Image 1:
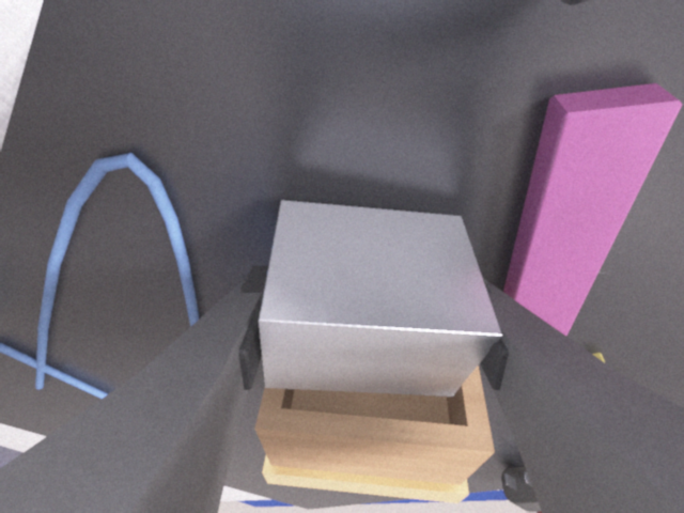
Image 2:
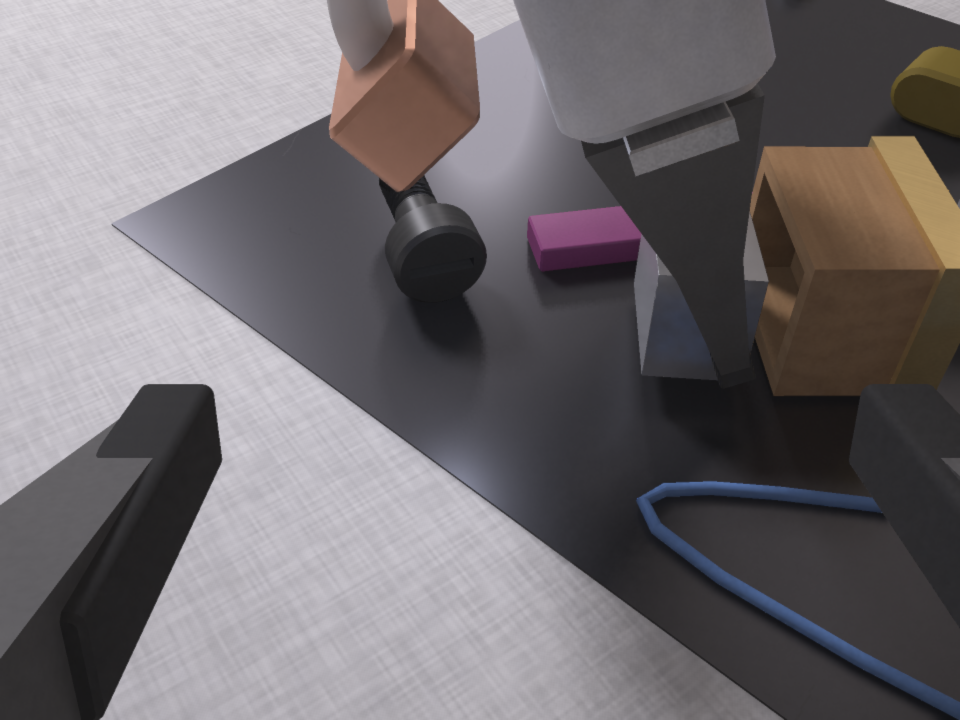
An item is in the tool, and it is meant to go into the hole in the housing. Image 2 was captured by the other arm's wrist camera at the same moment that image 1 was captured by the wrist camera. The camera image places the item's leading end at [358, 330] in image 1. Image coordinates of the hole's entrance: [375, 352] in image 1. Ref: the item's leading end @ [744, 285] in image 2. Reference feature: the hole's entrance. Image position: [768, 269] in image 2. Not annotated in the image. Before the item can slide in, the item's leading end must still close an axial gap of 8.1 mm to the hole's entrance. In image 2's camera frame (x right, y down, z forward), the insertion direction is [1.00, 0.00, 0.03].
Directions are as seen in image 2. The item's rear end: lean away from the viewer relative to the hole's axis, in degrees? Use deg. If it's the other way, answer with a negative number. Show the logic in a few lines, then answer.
If it were straight, the item would be seen about 73° from end-on
It's seen about 78° from end-on
Its rear end leans 78 - 73 = 5° away from the viewer, so its leading end points toward the viewer
Final answer: 5

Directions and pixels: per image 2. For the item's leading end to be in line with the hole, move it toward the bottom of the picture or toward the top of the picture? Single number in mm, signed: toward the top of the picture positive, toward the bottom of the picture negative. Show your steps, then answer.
Leading end at [744, 285], hole at [768, 269]
Gap along the axis ≈ 8.1 mm
Pushed straight in, it lands at [771, 285]
Its miss has a component of 16.6 px toward the bottom of the picture
Scale that way ≈ 3.38 px/mm
Offset = 16.6 / 3.38 = 4.9 mm
Final answer: 4.9

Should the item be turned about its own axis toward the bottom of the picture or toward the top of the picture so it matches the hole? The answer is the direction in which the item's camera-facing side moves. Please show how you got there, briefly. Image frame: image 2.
Across its leading end, its midline runs from [733, 333] to [756, 235]
Matched to the hole, that would run from [732, 329] to [757, 238]
So it's rolled about 5° toward the top of the picture
Final answer: Down

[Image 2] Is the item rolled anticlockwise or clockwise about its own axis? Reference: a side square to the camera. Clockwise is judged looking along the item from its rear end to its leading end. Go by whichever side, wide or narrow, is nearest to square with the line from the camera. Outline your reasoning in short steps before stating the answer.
Across its leading end, its midline runs from [733, 333] to [756, 235]
Square to the camera, that would run from [739, 345] to [749, 225]
So it's rolled about 34° clockwise
Final answer: Clockwise

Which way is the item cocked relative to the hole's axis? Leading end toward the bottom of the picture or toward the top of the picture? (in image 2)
Down

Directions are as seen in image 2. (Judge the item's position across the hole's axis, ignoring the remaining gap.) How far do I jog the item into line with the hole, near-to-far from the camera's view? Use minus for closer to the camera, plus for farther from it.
+2.9 mm

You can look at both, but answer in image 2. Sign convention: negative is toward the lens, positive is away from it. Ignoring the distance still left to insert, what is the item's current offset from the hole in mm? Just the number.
-2.9
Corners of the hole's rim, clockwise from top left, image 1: [303, 296], [450, 307], [468, 426], [281, 408]
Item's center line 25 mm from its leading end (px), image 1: [374, 271]
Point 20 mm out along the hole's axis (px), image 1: [381, 312]
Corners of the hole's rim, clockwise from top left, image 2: [764, 172], [804, 272], [773, 369], [739, 266]
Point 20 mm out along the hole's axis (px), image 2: [702, 269]
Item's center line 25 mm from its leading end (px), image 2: [659, 280]
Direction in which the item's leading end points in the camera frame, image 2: [1.00, 0.07, -0.04]
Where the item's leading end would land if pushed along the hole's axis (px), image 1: [357, 345]

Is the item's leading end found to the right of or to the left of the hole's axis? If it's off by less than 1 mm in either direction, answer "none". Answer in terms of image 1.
Left

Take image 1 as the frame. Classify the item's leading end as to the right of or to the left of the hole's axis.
Left

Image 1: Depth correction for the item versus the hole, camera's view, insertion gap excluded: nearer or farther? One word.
nearer

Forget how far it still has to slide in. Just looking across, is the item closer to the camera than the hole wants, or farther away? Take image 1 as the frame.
farther away
